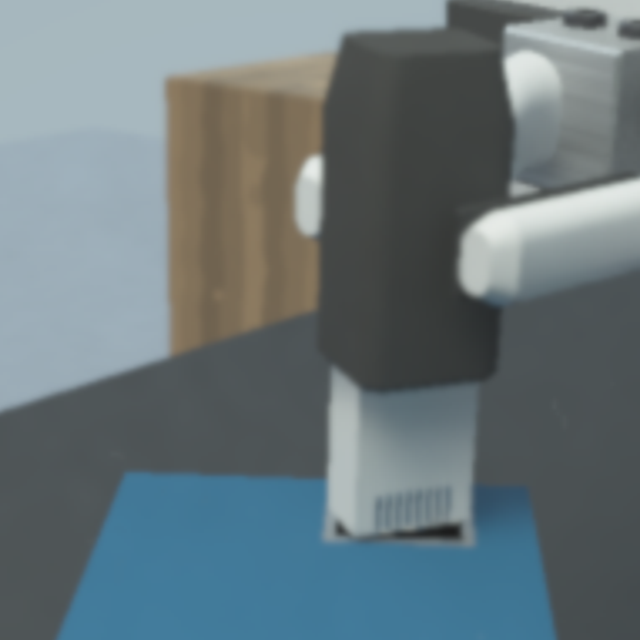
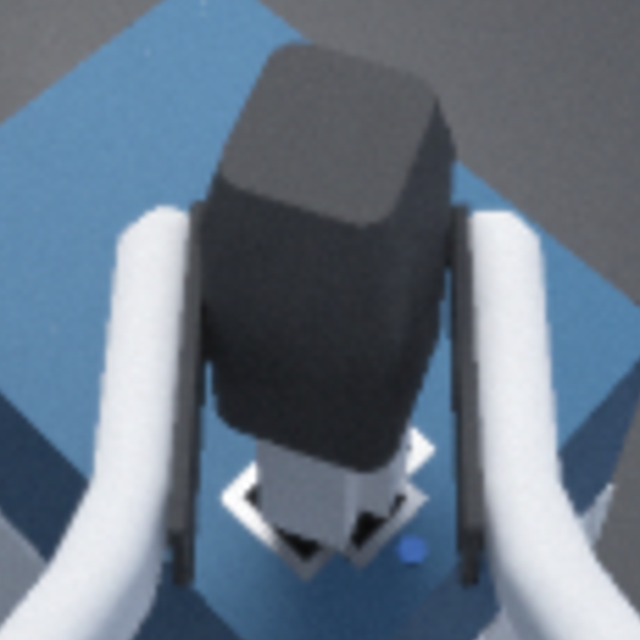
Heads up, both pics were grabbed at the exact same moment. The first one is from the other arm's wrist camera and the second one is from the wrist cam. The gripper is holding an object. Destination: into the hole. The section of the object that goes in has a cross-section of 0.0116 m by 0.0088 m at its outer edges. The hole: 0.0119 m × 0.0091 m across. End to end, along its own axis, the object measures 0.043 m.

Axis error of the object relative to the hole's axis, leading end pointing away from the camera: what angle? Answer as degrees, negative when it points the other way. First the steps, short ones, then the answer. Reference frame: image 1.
If it were straight, the object would be seen about 68° from end-on
It's seen about 65° from end-on
Its top leans 68 - 65 = 3° nearer to the camera, so its leading end points further from the camera
Answer: 3

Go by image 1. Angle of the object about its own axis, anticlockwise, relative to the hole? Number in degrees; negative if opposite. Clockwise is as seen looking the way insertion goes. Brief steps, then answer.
Across its leading end, its midline runs from (340, 523) to (454, 507)
Matched to the hole, that would run from (336, 513) to (459, 518)
So it's rolled about 23° anticlockwise
Answer: 23
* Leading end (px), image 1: (398, 515)
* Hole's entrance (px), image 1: (399, 525)
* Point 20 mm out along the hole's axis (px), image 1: (408, 317)
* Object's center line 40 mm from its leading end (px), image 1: (419, 77)
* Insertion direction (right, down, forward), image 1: [-0.02, 0.90, 0.43]
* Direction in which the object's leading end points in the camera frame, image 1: [-0.02, 0.88, 0.48]
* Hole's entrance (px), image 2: (328, 472)
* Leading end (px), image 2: (329, 465)
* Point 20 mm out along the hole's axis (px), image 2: (340, 347)
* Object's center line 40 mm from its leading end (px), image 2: (329, 158)
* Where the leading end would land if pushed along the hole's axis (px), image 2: (328, 471)
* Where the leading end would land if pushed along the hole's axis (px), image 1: (397, 525)
